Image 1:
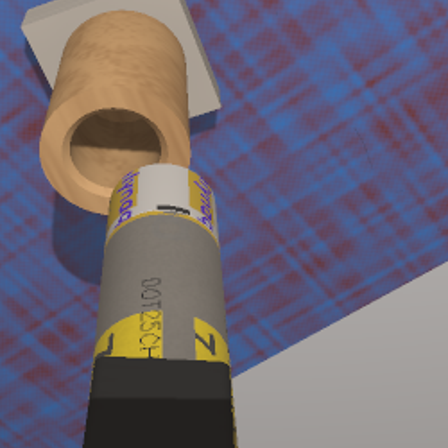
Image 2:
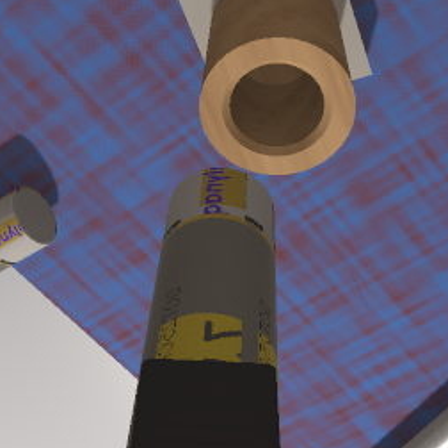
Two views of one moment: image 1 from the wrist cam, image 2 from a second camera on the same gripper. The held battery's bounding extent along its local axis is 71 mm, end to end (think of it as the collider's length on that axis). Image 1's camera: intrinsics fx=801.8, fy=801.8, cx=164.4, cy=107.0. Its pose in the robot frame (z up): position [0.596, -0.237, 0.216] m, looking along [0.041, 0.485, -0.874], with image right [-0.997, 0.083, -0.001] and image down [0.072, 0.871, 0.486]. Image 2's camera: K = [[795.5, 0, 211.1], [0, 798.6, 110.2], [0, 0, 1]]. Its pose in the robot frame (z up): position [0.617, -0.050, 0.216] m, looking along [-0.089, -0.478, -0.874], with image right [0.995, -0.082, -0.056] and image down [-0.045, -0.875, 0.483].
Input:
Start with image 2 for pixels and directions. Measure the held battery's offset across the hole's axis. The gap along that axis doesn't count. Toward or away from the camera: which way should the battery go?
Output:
Toward the camera

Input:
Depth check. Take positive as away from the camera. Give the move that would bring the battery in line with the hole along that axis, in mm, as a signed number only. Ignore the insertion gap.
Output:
-6.7
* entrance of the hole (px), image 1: (115, 154)
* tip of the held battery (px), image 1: (162, 207)
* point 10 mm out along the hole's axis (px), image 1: (112, 178)
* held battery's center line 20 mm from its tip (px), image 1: (162, 275)
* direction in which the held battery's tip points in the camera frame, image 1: [0.00, -0.49, 0.87]
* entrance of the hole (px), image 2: (276, 109)
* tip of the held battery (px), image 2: (221, 210)
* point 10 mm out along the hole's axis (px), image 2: (277, 131)
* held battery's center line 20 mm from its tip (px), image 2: (216, 278)
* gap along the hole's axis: 30.0 mm
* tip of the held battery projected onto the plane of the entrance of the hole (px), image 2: (227, 133)
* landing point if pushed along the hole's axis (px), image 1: (162, 129)
